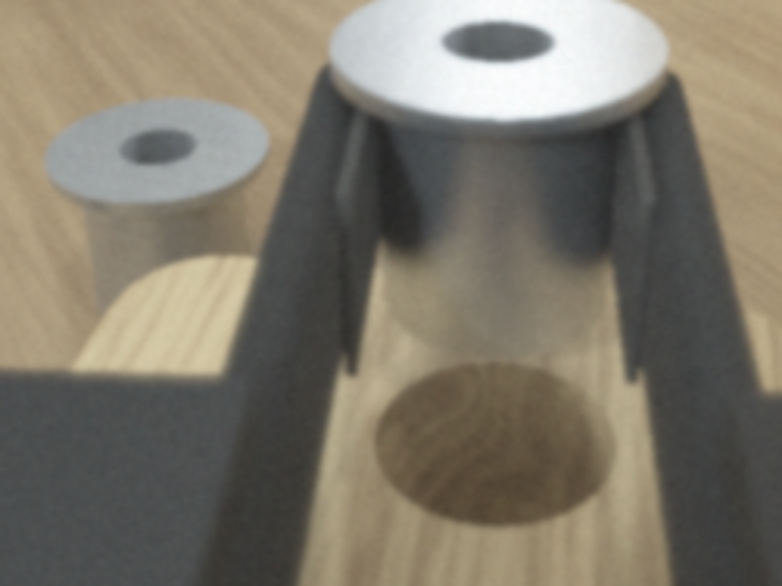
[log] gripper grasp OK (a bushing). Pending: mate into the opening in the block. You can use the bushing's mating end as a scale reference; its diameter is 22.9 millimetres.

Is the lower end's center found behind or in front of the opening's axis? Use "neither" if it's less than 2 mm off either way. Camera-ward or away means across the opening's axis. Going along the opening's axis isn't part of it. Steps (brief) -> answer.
Lower end at (495, 289), opening at (495, 438)
Gap along the axis ≈ 10.8 mm
Pushed straight in, it lands at (493, 373)
Its miss has a component of 64.3 px away from the viewer
Scale that way ≈ 6.39 px/mm
Offset = 64.3 / 6.39 = 10.1 mm
=> Behind
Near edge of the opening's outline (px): (492, 527)
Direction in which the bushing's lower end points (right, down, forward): [-0.01, 0.88, 0.47]
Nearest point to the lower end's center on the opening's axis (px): (497, 351)
